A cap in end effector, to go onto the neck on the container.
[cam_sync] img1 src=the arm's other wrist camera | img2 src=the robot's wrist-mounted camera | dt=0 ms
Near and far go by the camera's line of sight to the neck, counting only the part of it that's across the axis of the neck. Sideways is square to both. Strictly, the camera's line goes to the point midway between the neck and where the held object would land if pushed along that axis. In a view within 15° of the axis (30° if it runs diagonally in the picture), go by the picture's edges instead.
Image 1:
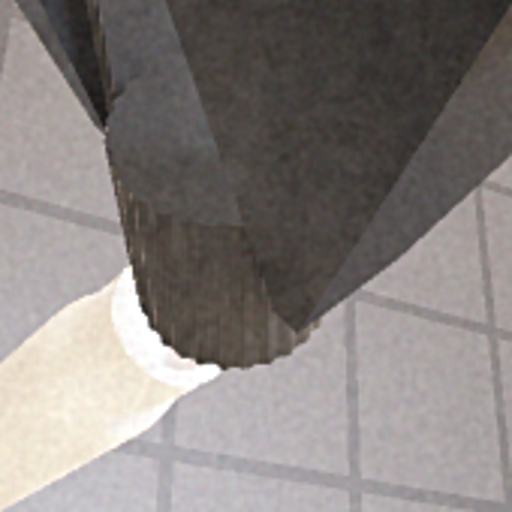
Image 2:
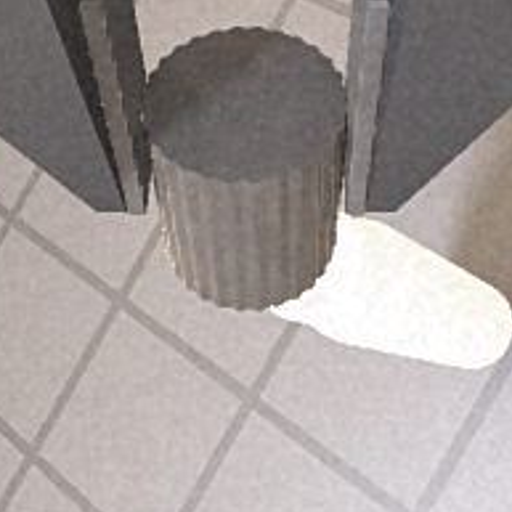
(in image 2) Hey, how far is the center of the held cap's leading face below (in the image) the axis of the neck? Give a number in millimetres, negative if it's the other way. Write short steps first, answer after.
Leading end at (251, 235), neck at (303, 259)
Gap along the axis ≈ 16.4 mm
Pushed straight on, it lands at (298, 254)
Its miss has a component of 3.4 px toward the top of the picture
Scale that way ≈ 6.34 px/mm
Offset = 3.4 / 6.34 = 0.5 mm
So: -0.5
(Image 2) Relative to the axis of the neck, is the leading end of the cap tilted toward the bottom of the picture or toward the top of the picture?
Down
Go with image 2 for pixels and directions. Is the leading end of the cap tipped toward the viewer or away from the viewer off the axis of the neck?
Away
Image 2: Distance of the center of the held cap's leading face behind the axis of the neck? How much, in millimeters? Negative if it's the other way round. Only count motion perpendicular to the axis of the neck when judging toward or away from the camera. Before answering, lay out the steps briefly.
Image 2: leading end at (251, 235), neck at (303, 259)
Image 1: leading end at (234, 282), neck at (177, 316)
Let g be the gap along the axis, d the offset away from image 2's camera, and s the offset downward in image 2
s ≈ -0.5 mm
In image 2 it looks 8.2 mm out along the axis: 0.44 g + 0.9 d = 8.2
In image 1 it looks 8.2 mm out along the axis: 0.56 g - 0.46 d + 0.69 s = 8.2
Solving: g = 16.2 mm, d = 1.2 mm
So: 1.2
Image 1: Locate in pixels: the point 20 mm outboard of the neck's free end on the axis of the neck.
(252, 263)
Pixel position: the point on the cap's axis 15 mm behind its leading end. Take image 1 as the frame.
(230, 210)
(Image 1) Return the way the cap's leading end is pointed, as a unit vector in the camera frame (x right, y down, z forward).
[0.00, 0.60, 0.80]
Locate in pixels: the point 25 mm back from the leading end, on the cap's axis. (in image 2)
(245, 121)
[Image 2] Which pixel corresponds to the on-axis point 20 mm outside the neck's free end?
(244, 236)
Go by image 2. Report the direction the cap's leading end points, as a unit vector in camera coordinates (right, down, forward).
[0.00, 0.60, 0.80]
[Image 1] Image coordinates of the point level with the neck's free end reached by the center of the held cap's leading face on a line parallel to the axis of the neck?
(174, 324)
